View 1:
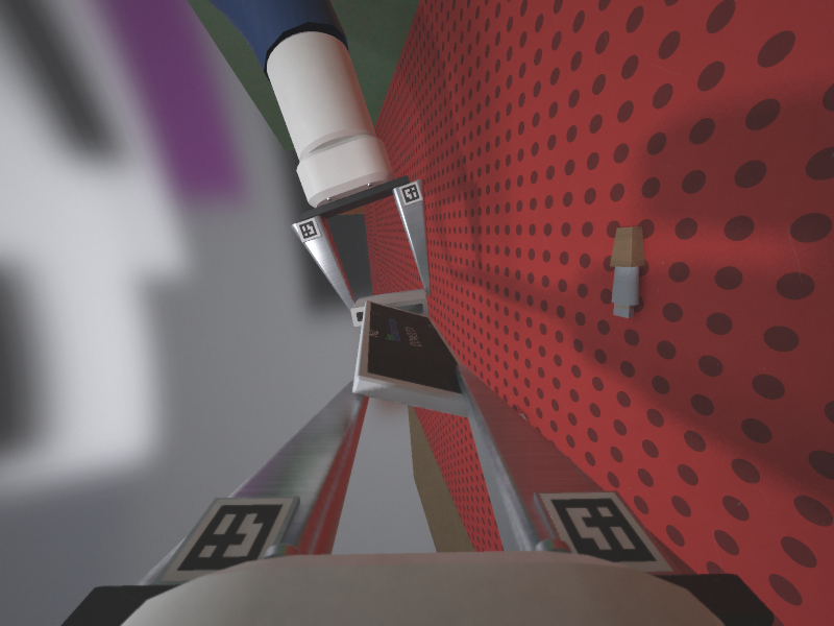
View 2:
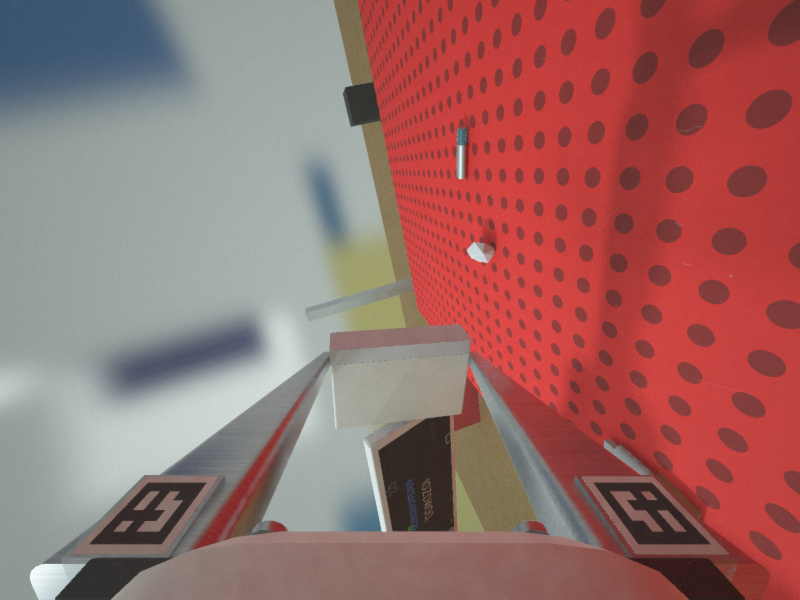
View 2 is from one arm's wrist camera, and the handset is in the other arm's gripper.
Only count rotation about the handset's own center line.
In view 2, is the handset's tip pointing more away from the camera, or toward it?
toward
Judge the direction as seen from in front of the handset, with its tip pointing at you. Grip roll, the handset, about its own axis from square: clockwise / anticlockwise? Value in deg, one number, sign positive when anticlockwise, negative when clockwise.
18
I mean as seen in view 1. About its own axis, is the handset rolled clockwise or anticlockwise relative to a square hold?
clockwise
